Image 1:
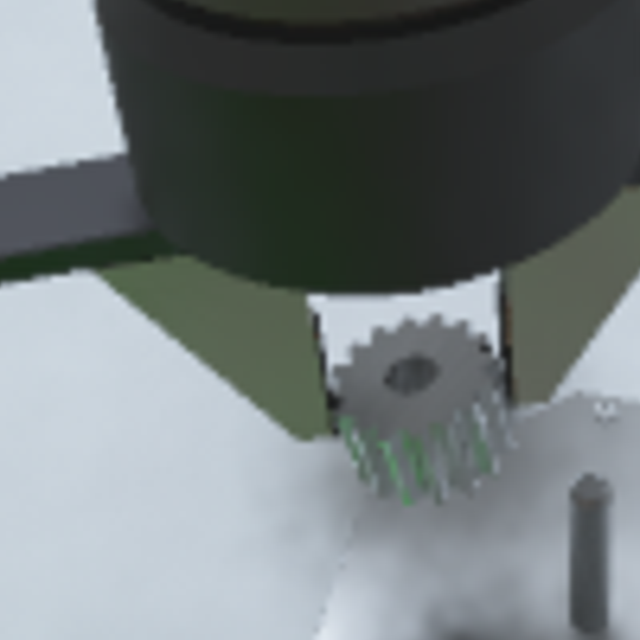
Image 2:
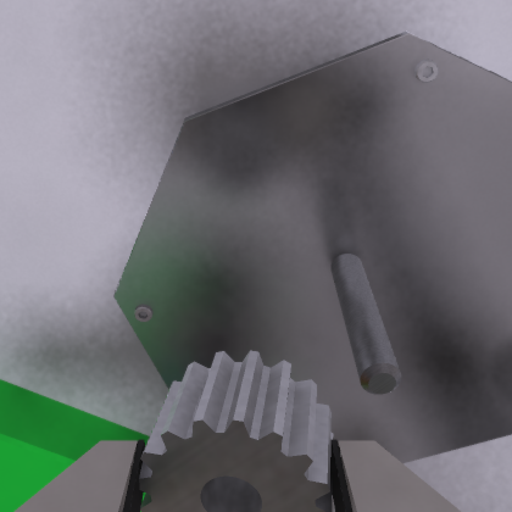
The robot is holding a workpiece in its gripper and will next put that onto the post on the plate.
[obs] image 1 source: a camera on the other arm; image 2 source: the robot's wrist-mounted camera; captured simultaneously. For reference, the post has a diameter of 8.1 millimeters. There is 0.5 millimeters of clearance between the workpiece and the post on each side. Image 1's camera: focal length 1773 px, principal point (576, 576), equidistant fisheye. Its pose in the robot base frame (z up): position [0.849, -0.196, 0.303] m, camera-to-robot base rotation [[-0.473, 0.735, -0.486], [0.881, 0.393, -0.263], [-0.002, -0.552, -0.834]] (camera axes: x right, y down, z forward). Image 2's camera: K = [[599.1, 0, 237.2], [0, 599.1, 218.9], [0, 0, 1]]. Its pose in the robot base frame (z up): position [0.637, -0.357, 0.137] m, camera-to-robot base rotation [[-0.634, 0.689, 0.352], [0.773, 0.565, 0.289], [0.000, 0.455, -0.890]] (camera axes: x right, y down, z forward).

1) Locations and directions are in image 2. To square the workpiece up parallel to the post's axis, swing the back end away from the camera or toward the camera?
Away

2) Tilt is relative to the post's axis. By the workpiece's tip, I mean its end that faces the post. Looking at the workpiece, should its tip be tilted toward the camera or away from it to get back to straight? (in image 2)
toward

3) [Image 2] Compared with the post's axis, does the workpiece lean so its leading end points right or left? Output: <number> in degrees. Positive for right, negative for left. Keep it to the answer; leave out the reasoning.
8

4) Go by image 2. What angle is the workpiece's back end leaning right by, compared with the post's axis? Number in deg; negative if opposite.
-8

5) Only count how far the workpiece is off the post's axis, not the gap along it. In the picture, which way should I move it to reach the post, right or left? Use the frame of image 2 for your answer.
right

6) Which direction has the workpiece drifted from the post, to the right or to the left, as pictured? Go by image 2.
It has drifted to the left.

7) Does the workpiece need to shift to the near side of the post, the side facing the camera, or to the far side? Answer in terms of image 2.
far
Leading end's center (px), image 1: (434, 441)
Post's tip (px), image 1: (590, 486)
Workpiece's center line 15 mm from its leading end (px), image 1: (414, 382)
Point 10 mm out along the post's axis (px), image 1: (590, 452)
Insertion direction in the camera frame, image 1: [0.00, 0.55, 0.83]
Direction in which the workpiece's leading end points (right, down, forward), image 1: [0.17, 0.60, 0.78]
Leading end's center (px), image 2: (247, 422)
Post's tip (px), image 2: (382, 383)
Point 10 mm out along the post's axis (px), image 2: (394, 422)
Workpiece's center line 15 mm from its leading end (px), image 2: (233, 491)
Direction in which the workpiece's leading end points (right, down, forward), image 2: [0.15, -0.36, 0.92]
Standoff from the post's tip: 14.3 mm
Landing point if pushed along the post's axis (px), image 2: (246, 366)
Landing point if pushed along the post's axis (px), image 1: (440, 490)

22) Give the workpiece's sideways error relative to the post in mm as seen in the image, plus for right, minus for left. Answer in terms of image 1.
-26.9 mm

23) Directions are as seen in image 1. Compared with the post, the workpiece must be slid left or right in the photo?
Right
